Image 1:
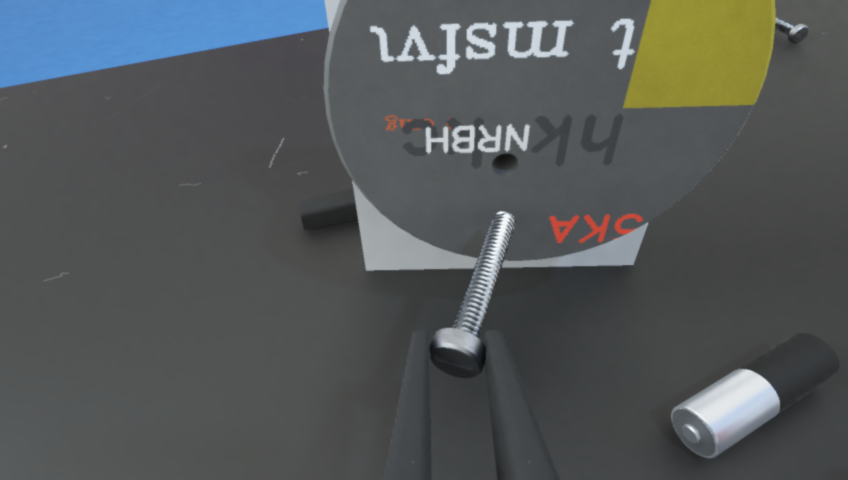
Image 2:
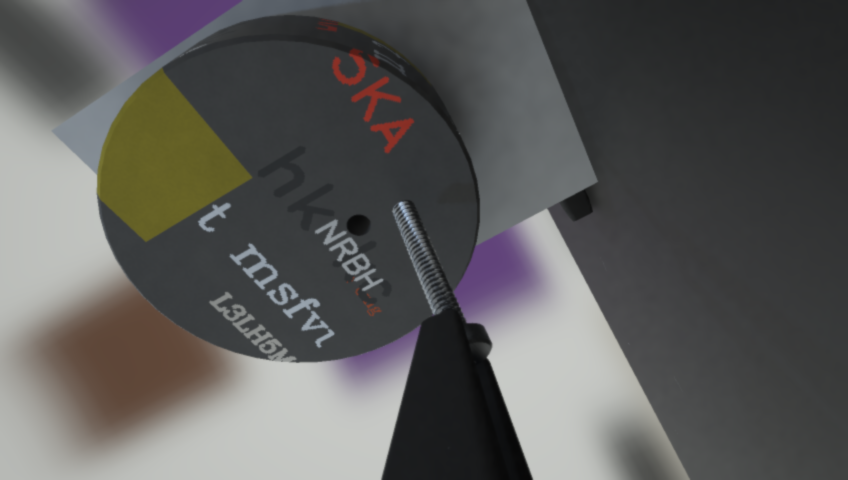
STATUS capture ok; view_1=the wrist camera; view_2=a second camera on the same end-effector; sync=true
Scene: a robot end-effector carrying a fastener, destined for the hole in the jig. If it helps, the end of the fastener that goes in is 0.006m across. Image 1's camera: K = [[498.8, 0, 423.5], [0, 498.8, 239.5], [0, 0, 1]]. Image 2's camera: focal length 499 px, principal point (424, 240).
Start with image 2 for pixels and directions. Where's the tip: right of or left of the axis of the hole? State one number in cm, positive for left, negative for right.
-1.17
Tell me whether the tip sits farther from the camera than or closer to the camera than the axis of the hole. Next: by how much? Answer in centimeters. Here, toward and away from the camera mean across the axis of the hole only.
closer, 0.66 cm
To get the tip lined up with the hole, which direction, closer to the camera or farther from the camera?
farther
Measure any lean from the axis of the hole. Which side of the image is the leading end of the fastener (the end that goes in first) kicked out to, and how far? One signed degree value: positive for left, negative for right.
11.3°
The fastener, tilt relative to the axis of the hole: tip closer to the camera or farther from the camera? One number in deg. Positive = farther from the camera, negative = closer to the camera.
-16.5
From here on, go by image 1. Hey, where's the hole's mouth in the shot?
(505, 164)
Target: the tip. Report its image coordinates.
(505, 219)
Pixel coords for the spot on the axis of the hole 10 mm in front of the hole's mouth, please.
(510, 189)
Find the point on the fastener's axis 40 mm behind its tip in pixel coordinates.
(459, 348)
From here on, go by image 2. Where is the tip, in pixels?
(403, 207)
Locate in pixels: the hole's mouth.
(358, 225)
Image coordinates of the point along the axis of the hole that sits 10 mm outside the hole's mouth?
(358, 245)
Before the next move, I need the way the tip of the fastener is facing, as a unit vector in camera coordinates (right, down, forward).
[-0.31, -0.71, 0.63]
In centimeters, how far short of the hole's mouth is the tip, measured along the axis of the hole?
0.48 cm
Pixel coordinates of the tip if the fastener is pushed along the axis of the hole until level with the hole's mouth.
(401, 199)
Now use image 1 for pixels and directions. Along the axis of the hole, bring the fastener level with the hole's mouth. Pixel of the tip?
(502, 207)
